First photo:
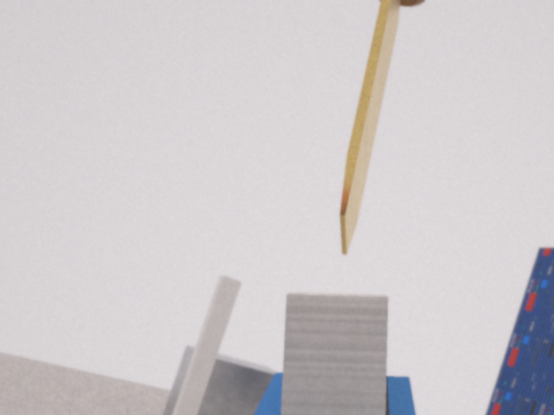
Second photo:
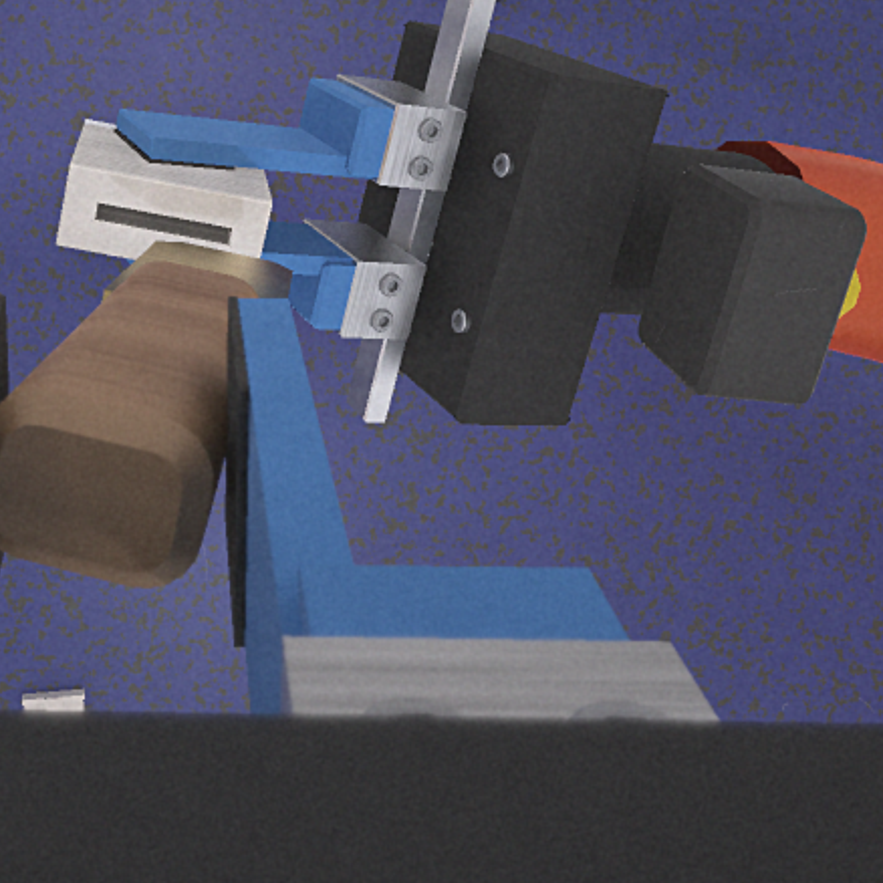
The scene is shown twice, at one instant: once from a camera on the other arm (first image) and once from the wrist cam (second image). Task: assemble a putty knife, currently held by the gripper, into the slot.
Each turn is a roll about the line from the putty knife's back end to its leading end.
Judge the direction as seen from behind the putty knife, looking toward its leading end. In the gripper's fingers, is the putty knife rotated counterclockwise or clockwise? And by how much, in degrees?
clockwise, 11 degrees
